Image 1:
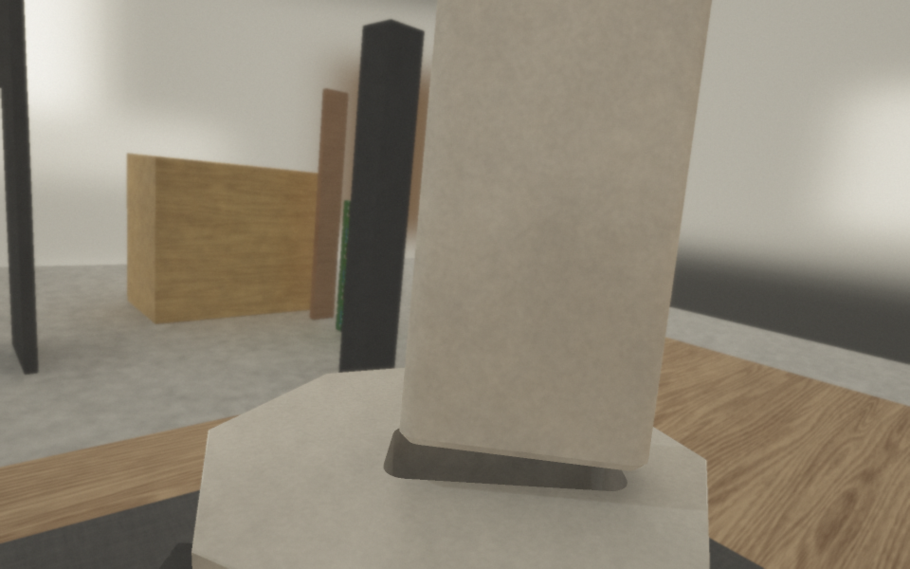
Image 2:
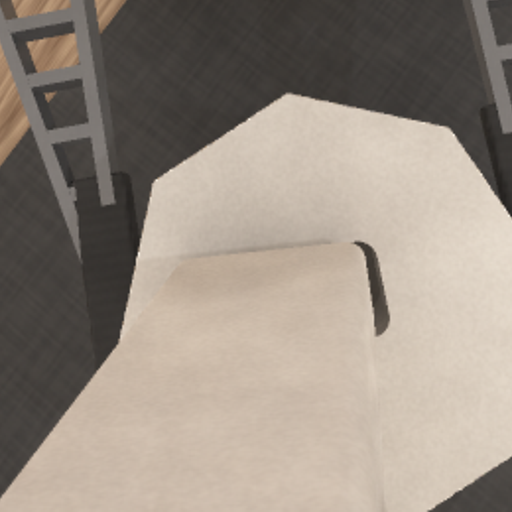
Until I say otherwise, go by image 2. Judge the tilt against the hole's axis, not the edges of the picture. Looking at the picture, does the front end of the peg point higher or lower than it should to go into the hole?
higher
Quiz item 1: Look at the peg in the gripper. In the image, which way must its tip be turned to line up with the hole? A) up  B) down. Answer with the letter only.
B
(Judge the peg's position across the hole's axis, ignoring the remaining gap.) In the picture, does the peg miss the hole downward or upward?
It misses upward in the picture.
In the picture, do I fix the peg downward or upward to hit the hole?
Fix it downward in the picture.
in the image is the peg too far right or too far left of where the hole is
too far left
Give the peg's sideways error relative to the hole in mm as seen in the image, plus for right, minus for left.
-2.2 mm
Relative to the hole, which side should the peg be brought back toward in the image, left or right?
Right
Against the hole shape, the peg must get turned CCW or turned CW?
CCW
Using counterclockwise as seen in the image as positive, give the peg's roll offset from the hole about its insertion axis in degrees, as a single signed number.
-3
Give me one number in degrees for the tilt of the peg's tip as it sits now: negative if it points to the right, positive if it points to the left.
-2°
